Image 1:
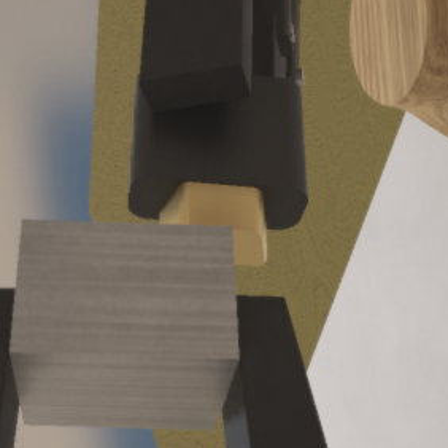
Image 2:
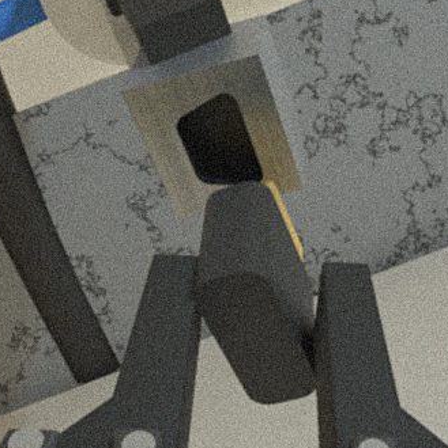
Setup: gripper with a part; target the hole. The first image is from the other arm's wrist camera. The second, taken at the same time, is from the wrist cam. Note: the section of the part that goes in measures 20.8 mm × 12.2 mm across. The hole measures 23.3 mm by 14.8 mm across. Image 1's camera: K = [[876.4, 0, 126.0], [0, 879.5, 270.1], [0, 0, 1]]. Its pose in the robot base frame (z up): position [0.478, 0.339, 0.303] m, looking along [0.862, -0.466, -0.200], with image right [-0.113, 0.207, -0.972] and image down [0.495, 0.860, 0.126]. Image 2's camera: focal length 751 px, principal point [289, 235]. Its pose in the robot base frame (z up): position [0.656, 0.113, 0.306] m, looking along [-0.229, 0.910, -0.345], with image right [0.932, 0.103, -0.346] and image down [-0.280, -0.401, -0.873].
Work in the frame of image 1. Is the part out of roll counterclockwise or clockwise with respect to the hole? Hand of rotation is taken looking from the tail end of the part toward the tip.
counterclockwise
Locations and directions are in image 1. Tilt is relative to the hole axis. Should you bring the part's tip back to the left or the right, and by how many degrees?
The right, 2°
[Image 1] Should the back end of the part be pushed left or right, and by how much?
Left, 2°
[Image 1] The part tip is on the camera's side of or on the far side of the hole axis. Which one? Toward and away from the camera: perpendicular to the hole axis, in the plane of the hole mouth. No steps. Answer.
far side
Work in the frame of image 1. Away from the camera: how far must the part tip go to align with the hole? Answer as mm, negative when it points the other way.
-6.9
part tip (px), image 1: [216, 245]
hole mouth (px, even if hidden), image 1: [130, 271]
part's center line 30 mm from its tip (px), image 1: [216, 120]
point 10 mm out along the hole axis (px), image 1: [131, 222]
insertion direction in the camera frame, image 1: [-0.02, 0.87, -0.50]
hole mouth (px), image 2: [218, 146]
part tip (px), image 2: [262, 222]
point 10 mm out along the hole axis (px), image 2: [213, 169]
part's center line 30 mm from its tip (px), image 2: [259, 317]
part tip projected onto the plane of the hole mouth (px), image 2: [264, 199]
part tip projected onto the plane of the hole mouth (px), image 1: [218, 289]
